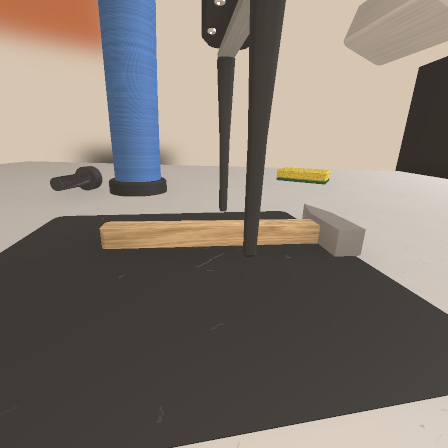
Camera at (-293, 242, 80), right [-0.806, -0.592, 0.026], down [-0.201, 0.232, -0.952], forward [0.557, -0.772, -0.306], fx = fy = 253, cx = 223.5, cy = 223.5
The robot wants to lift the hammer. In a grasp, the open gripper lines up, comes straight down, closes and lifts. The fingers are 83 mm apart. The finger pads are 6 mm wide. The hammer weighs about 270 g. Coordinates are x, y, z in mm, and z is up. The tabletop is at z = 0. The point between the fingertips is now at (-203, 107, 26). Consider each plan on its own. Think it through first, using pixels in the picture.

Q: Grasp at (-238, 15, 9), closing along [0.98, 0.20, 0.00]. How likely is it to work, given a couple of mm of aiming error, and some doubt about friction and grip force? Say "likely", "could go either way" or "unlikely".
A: Open fingertips: (276, 221) and (375, 235)
Their height above the table: 9 mm
Way in: clear.
The fingers overlap it by 12 mm from their tips.
Width at the pads: 26 mm
Once gripped, the pads press on it about 20° from head-on.
Weight: about 270 g
Center of mass: (313, 229), 11 mm horizontally from the middle of where it's gripped
The pads can hold that.
Answer: likely

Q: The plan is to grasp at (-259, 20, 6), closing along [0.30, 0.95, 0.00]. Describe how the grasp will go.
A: Open fingertips: (315, 249) and (369, 230)
Their height above the table: 6 mm
Way in: clear.
The fingers overlap it by 15 mm from their tips.
Width at the pads: 23 mm
Once gripped, the pads press on it about 20° from head-on.
Weight: about 270 g
Center of mass: (313, 229), 22 mm horizontally from the middle of where it's gripped
The pads can hold that.
Answer: It's held firmly, and lifts cleanly.

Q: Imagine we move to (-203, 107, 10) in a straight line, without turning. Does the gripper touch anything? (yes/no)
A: Path of the gripper's tip: (232, 227) to (232, 248)
Height above the table: 26 mm to 10 mm
After 10 mm, a finger hits the hammer at (225, 221).
Answer: yes

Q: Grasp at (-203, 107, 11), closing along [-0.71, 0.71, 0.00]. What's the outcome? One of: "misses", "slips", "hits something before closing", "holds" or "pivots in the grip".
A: Open fingertips: (223, 228) and (246, 278)
Their height above the table: 11 mm
Way in: a finger hits the hammer at (225, 221).
Answer: hits something before closing

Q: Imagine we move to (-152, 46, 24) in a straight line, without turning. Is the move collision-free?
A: Path of the gripper's tip: (232, 227) to (224, 203)
Height above the table: 26 mm to 24 mm
Nothing is in the way.
Answer: Yes

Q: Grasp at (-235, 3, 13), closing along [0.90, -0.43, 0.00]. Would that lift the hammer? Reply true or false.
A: Open fingertips: (292, 209) and (364, 234)
Their height above the table: 13 mm
Way in: clear.
The fingers overlap it by 8 mm from their tips.
Width at the pads: 41 mm
Once gripped, the pads press on it about 15° from head-on.
Weight: about 270 g
Center of mass: (313, 229), 24 mm horizontally from the middle of where it's gripped
The pads can hold that.
Answer: true
